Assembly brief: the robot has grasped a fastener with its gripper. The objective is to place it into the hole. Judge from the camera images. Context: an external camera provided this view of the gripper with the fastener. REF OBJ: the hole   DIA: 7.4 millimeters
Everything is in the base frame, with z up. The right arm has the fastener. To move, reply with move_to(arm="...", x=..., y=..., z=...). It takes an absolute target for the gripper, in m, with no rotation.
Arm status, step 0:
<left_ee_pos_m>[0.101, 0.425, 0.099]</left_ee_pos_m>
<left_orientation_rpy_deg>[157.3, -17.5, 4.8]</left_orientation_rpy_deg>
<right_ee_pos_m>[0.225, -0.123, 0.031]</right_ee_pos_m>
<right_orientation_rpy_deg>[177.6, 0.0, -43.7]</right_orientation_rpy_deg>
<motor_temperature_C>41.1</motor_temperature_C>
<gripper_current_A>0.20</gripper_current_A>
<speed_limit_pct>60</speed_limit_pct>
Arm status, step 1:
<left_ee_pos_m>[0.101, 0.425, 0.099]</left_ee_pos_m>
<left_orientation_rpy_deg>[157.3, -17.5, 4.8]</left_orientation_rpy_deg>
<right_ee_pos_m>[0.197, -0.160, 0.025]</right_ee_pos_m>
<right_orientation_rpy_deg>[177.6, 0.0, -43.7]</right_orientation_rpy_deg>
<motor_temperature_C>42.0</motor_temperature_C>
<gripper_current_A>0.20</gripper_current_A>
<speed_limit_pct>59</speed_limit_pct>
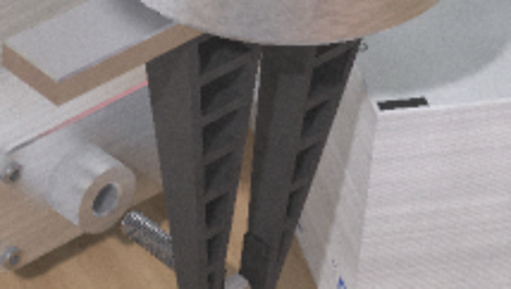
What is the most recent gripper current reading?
0.20 A
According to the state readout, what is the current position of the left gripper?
[0.101, 0.425, 0.099]
